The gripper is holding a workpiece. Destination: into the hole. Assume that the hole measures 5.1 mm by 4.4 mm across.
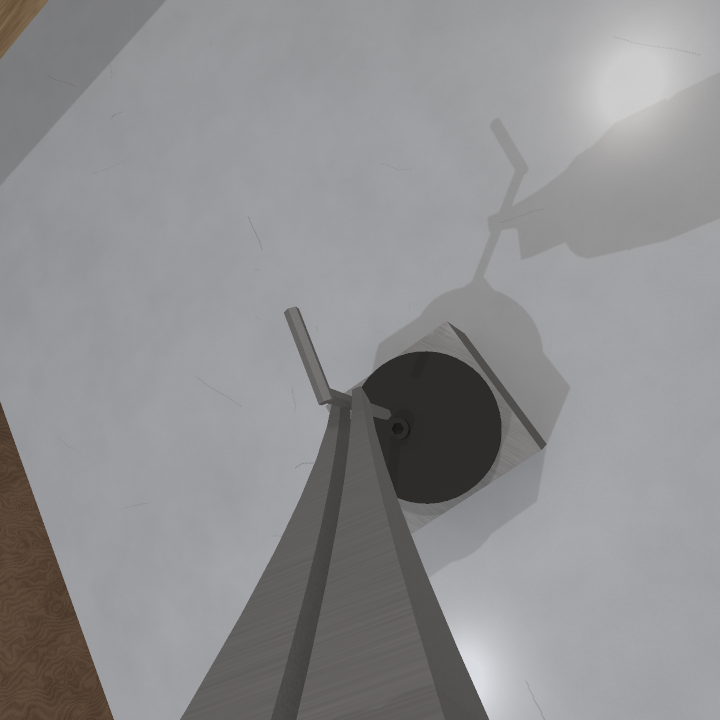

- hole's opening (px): (397, 428)
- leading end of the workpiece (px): (386, 414)
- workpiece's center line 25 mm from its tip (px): (368, 408)
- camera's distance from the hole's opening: 21.1 cm
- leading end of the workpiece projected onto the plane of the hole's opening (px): (395, 417)
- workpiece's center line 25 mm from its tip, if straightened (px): (368, 408)
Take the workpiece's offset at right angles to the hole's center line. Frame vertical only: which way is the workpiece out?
Toward the top
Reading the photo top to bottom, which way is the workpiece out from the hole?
Toward the top
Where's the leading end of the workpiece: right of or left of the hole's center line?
left
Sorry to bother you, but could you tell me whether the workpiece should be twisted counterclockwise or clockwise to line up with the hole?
Counterclockwise
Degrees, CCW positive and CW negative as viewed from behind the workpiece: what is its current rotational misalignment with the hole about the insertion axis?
-10°
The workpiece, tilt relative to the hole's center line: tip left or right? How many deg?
0 degrees
